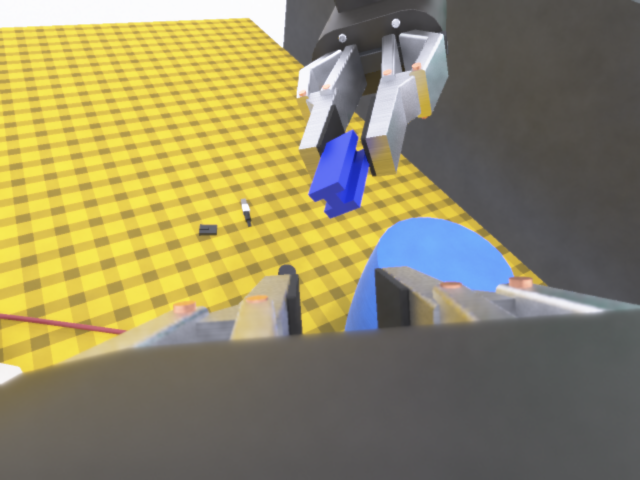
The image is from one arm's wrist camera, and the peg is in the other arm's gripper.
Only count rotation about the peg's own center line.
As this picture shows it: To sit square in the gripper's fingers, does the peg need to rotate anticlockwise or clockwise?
Clockwise
